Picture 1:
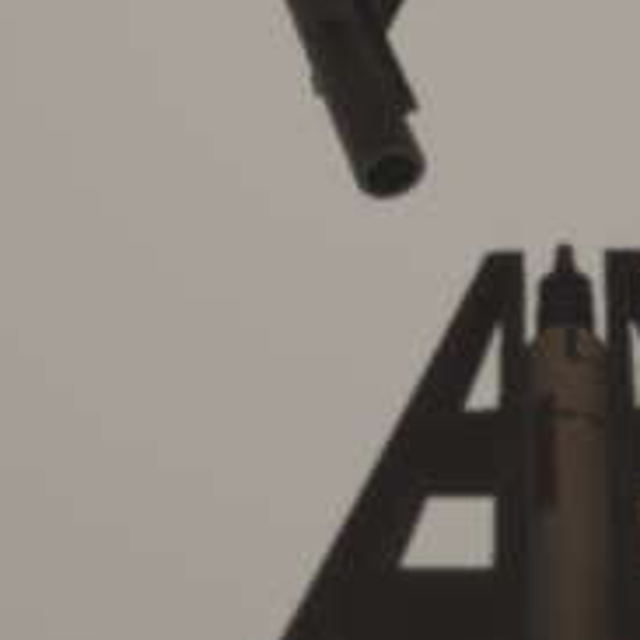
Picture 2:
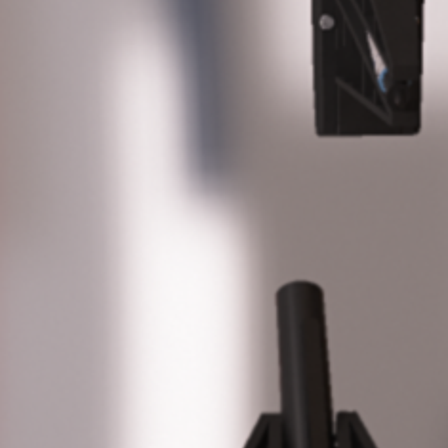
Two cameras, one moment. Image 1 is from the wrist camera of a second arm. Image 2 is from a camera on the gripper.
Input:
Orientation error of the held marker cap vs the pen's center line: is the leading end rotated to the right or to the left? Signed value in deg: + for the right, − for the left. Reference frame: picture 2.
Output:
0
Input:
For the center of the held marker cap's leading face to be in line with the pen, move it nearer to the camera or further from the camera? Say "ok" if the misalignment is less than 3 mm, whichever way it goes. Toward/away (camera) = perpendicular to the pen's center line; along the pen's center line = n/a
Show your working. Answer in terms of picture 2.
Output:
Picture 2: leading end at [299, 293], pen at [401, 104]
Picture 1: leading end at [391, 173], pen at [564, 249]
Let g be the gap along the axis, d the offset away from picture 2's camera, and s the offset to the right in picture 2
s ≈ -26.7 mm
In picture 2 it looks 31.4 mm out along the axis: 0.41 g + 0.9 d + 0.14 s = 31.4
In picture 1 it looks 10.5 mm out along the axis: 0.68 g + 0.08 d + 0.73 s = 10.5
Solving: g = 41.7 mm, d = 20.0 mm
So: Nearer
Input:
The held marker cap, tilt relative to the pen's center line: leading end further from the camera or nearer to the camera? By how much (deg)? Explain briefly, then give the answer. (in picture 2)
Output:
Leading end at [299, 293]
30 mm back along its center line: [307, 426]
If it were straight, that would be at [299, 392]
The difference has a component of 41.5 px further from the camera
At about 4.08 px/mm, that's 41.5 / 4.08 = 10.2 mm
Its rear end leans asin(10.2 / 30) = 20° that way, so its leading end points nearer to the camera
So: Nearer, 20°
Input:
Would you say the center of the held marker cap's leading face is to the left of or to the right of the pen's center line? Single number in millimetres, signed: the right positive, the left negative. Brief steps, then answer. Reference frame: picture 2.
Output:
Leading end at [299, 293], pen at [401, 104]
Gap along the axis ≈ 41.3 mm
Pushed straight on, it lands at [298, 193]
Its miss has a component of 113.2 px to the left
Scale that way ≈ 4.24 px/mm
Offset = 113.2 / 4.24 = 26.7 mm
So: -26.7
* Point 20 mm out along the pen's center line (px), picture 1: [562, 129]
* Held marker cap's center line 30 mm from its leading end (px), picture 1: [336, 42]
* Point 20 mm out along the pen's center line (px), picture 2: [411, 142]
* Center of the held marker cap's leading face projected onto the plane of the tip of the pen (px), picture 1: [367, 404]
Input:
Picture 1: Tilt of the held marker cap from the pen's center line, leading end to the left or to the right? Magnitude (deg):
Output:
Right, 20°
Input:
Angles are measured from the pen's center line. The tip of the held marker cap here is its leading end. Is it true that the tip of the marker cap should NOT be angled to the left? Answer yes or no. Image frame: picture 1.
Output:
no
